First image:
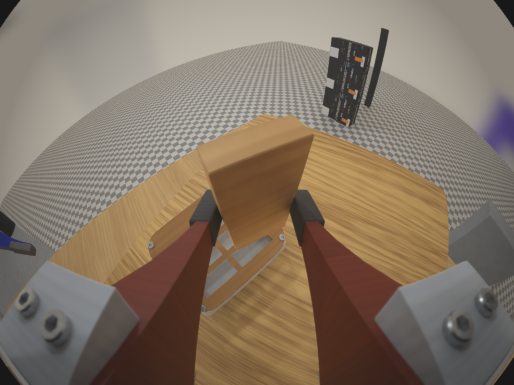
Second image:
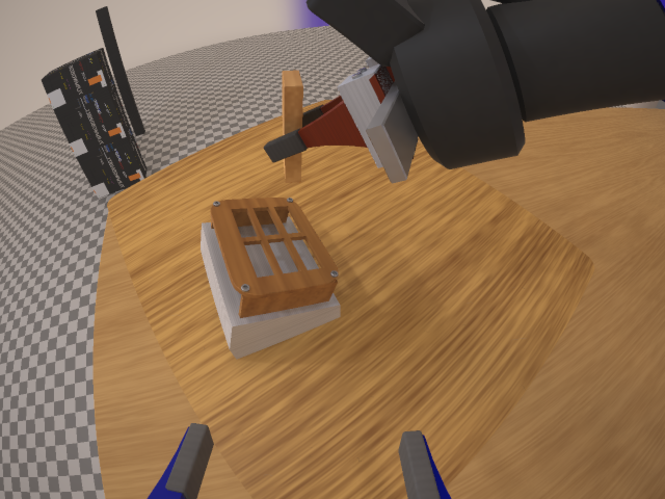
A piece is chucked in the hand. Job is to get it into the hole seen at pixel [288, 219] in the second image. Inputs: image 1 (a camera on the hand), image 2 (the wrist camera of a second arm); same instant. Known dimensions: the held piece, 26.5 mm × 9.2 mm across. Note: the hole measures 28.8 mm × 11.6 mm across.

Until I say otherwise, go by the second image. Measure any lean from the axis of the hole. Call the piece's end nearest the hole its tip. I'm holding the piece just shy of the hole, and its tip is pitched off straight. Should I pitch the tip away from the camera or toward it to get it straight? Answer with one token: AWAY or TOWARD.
TOWARD
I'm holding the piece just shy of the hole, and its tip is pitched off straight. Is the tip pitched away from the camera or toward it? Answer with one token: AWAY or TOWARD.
AWAY
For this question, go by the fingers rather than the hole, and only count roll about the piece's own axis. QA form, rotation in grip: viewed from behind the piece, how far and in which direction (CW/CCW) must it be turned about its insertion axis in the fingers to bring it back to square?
28° CW
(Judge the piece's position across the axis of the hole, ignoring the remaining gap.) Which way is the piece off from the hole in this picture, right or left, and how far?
Left, 6.0 mm
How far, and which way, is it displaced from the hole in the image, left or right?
6.0 mm left
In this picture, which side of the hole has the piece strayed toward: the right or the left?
It has strayed toward the left.
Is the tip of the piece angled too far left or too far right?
Too far right
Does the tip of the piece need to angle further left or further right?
Further left
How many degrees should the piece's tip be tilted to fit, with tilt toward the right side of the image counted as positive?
-13°
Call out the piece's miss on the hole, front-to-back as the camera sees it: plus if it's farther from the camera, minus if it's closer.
-2.7 mm
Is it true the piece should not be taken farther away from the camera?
No
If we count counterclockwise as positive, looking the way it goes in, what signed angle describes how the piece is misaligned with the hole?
-16°
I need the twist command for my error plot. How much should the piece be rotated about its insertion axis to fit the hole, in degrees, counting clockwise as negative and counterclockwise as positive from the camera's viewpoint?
16°
